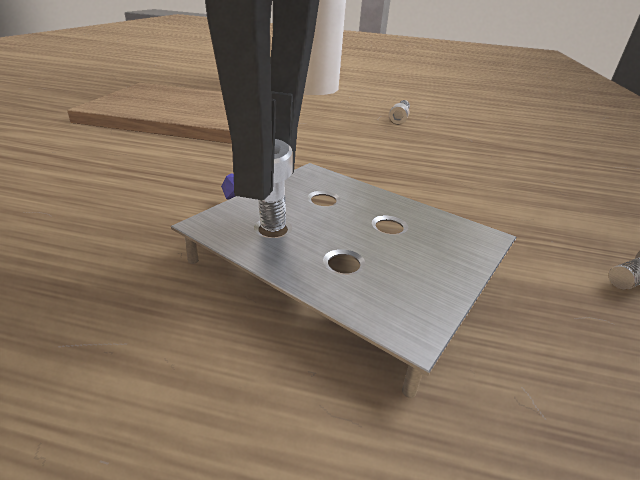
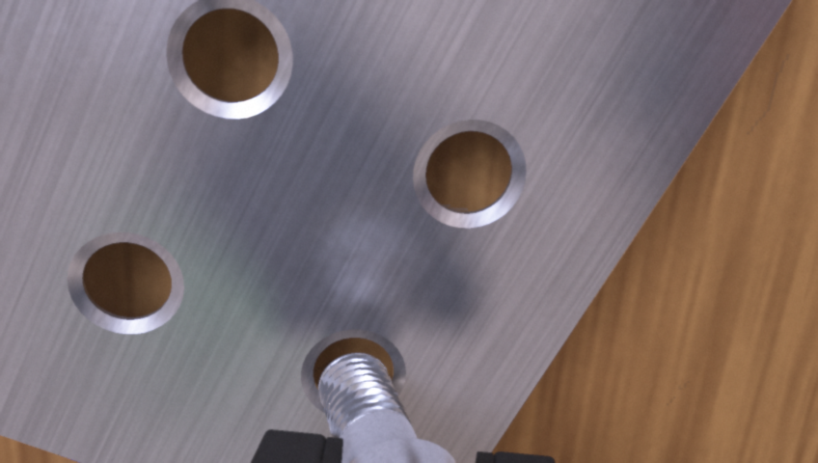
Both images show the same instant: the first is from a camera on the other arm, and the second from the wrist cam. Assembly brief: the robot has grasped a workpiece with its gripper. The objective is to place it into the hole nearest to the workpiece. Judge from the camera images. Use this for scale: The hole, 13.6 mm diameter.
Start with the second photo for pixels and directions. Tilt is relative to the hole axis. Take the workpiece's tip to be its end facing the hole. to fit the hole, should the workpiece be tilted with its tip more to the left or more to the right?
right
